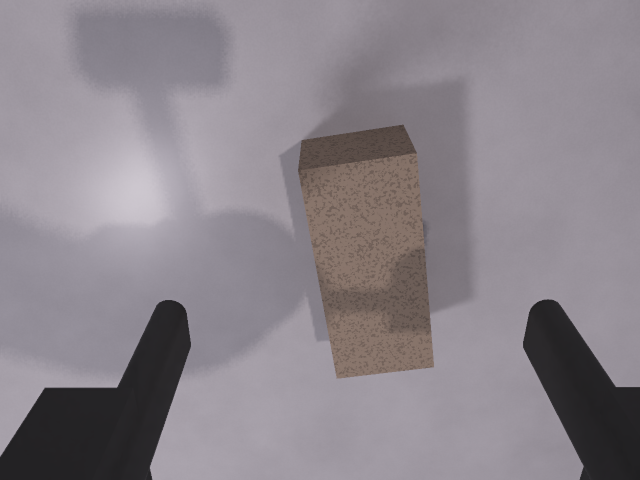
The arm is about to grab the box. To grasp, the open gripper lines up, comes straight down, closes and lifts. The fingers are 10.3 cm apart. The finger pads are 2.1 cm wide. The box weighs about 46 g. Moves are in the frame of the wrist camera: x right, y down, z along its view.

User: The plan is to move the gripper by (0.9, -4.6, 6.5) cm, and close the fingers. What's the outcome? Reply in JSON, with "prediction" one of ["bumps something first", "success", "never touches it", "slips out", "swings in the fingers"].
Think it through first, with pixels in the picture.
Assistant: Open fingertips: (245, 194) and (488, 194)
Their height above the table: 2.1 cm
Way in: clear.
The fingers overlap it by 1.8 cm from their tips.
Width at the pads: 4.5 cm
Once gripped, the pads press on it head-on.
Weight: about 46 g
Center of mass: (369, 255), 3.1 cm horizontally from the middle of where it's gripped
The pads can hold that.
Answer: {"prediction": "success"}

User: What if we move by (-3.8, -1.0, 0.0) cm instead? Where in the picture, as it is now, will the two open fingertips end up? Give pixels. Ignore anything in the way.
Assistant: (65, 296) and (401, 295)

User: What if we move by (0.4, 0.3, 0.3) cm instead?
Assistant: (204, 335) and (535, 334)
